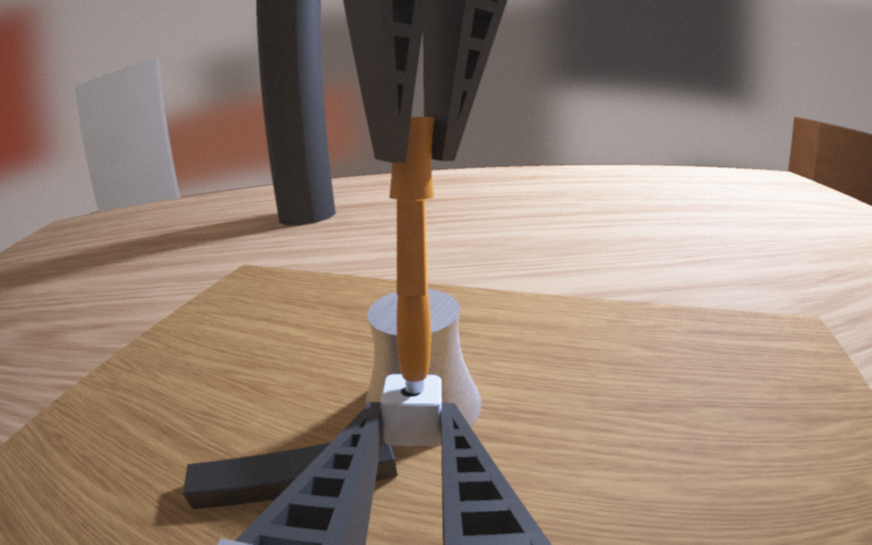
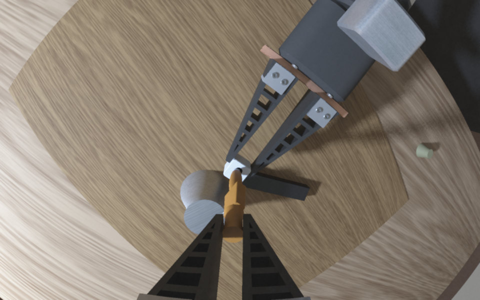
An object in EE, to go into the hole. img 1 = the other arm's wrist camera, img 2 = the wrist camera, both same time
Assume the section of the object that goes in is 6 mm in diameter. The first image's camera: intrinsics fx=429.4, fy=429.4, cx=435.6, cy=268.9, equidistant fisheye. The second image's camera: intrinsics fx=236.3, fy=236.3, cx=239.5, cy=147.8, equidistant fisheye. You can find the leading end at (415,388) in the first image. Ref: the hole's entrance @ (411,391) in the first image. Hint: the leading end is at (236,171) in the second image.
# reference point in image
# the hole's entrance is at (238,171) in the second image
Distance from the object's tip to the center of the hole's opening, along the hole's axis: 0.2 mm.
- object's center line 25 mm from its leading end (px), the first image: (413,314)
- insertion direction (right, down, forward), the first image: [0.00, 0.96, 0.27]
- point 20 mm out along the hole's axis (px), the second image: (238,182)
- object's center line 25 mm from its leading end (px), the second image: (235,186)
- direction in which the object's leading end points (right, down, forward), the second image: [0.01, -0.34, 0.94]
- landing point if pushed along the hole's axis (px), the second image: (236,171)
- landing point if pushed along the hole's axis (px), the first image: (415,389)
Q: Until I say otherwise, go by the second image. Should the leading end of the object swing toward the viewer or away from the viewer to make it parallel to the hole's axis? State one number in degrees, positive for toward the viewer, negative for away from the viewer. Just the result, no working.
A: 0
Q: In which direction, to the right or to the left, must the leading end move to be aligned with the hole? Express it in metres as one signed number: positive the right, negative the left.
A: 0.0017
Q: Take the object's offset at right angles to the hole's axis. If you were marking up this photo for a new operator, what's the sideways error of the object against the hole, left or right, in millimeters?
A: Left, 1.7 mm
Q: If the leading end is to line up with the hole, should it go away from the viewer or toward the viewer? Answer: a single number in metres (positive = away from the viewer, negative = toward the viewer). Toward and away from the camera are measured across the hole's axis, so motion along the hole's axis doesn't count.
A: -0.0005
